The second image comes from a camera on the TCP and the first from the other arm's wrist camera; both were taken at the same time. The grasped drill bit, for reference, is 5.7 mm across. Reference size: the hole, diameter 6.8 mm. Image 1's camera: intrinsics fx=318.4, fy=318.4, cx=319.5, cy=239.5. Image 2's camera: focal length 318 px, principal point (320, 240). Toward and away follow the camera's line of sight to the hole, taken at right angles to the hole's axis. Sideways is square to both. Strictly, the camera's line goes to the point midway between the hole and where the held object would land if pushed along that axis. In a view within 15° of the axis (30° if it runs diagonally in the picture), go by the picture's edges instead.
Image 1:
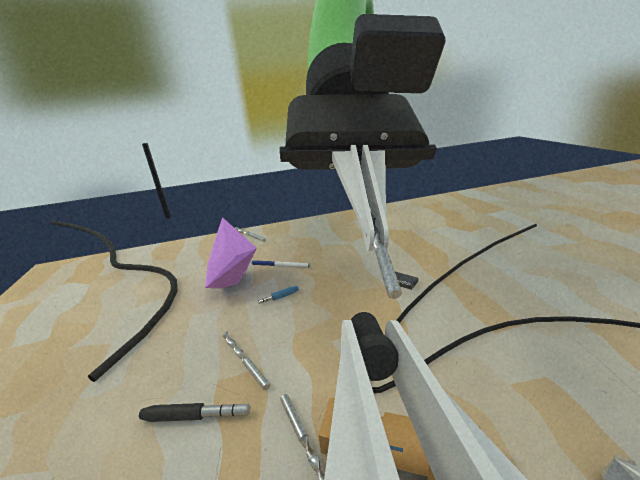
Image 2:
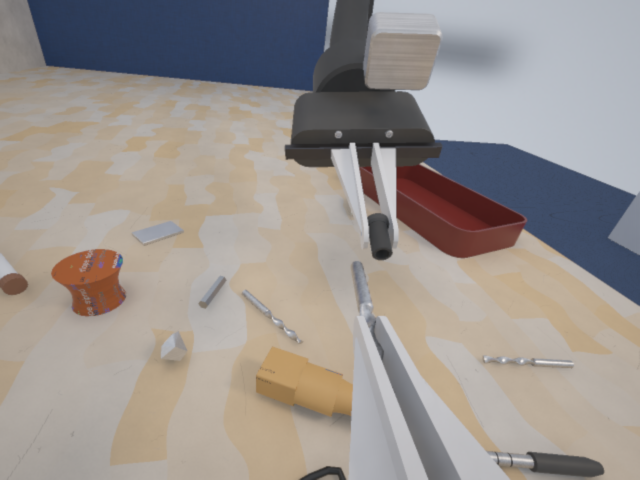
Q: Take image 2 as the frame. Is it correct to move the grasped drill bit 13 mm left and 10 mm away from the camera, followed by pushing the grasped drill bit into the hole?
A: Not yet. That move goes the wrong way. Swing the grasped drill bit's back end 4 deg left and 21 deg away from the camera, pivoting on its leading end. Move the grasped drill bit 13 mm right and 10 mm away from the camera. Then slide it straight in.
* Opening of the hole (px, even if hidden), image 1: (363, 324)
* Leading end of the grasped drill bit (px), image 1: (395, 294)
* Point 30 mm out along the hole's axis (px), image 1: (352, 295)
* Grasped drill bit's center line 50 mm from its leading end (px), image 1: (374, 230)
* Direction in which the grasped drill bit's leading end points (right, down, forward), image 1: [0.01, 0.53, -0.85]
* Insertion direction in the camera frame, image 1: [0.03, 0.18, -0.98]
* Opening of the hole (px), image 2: (382, 254)
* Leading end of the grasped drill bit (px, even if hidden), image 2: (356, 265)
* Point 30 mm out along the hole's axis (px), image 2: (392, 308)
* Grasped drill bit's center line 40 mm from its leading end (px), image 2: (369, 326)
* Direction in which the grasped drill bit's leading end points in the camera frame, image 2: [0.00, -0.43, 0.90]
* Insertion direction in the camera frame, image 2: [-0.01, -0.73, 0.69]
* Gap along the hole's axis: 12 mm
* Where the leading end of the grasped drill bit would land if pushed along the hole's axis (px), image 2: (354, 245)
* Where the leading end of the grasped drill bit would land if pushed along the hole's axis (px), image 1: (404, 306)
